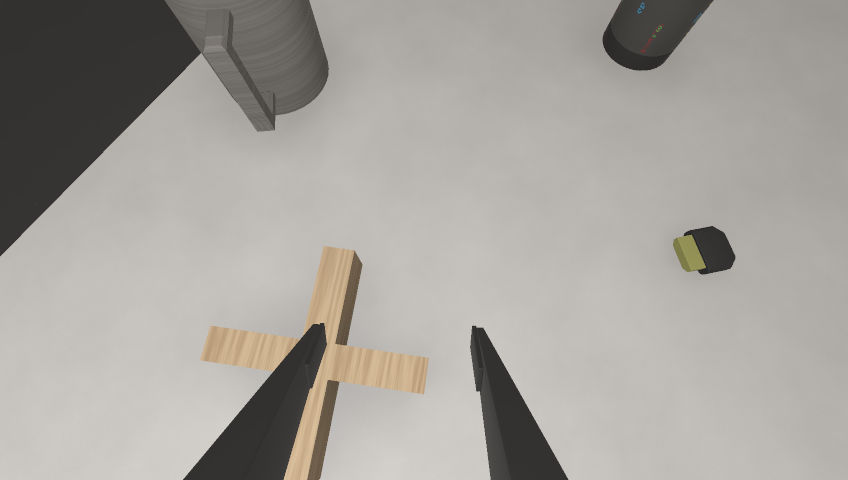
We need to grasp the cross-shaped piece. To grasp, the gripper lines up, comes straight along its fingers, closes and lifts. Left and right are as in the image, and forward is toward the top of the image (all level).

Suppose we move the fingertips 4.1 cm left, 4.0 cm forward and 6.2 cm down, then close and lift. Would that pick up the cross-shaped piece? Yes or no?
Yes

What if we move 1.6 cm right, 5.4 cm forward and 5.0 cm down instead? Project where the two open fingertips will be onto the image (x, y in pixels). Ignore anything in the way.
(378, 247) and (483, 249)

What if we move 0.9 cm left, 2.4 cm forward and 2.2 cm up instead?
(295, 264) and (453, 267)

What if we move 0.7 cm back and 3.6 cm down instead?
(341, 352) and (462, 355)

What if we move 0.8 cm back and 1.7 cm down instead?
(333, 355) and (467, 357)

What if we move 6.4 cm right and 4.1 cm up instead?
(493, 322) and (681, 326)

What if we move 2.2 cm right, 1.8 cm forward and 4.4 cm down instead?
(388, 307) and (500, 309)

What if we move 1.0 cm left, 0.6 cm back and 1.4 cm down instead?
(309, 349) and (445, 351)

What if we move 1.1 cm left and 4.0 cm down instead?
(323, 340) and (441, 342)
